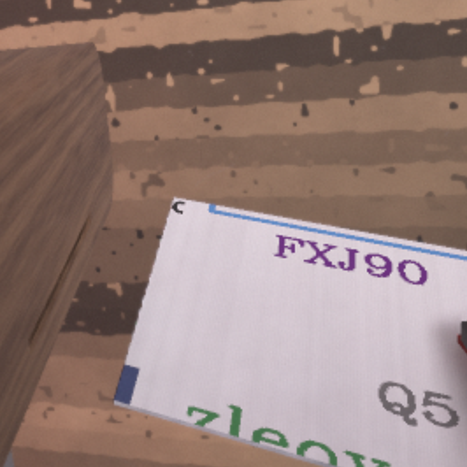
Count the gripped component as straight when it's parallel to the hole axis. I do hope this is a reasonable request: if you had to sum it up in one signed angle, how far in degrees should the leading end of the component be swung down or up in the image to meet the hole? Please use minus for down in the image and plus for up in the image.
-12°

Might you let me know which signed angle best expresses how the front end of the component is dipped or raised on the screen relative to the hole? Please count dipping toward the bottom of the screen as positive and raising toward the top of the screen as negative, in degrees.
-12°

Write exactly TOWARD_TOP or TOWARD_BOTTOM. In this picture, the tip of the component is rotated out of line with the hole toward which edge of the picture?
TOWARD_TOP

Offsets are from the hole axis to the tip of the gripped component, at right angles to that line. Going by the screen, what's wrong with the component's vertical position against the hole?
It's low

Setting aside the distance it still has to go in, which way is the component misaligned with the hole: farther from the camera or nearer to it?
Farther
